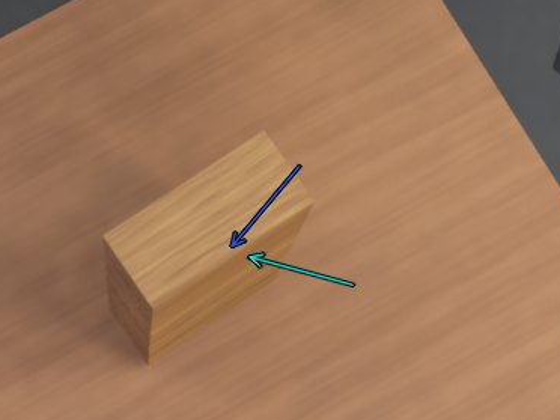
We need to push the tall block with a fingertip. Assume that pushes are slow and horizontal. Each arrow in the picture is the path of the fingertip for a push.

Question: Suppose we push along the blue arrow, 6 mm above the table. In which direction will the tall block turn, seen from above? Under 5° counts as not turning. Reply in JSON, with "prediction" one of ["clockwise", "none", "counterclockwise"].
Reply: {"prediction": "none"}
